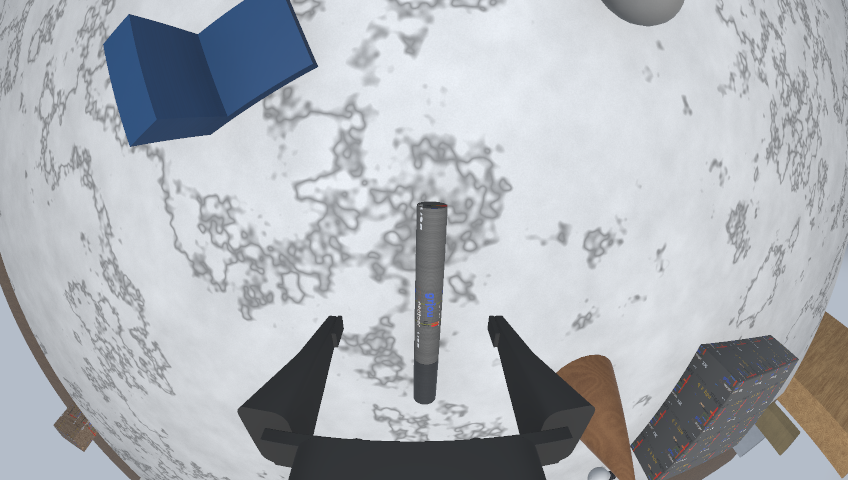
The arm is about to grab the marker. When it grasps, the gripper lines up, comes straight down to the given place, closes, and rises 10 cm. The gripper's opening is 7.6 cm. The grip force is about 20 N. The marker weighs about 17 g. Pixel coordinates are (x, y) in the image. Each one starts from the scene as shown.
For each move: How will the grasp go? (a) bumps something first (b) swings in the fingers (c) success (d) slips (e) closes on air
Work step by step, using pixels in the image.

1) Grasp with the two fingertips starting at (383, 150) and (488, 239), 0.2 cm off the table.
Way in: clear.
The fingers overlap it by 1.3 cm from their tips.
They meet a corner or a slope.
That's too steep for friction to hold.
Answer: d

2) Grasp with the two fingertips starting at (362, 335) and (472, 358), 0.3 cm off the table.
Way in: clear.
The fingers overlap it by 1.3 cm from their tips.
Width at the pads: 1.7 cm
Once gripped, the pads press on it about 10° from head-on.
Weight: about 17 g
Center of mass: (427, 319), 2.9 cm horizontally from the middle of where it's gripped
The pads can hold that.
Answer: c

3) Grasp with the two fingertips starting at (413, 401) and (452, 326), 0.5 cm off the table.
Way in: clear.
The fingers overlap it by 1.2 cm from their tips.
They meet a corner or a slope.
That's too steep for friction to hold.
Answer: d
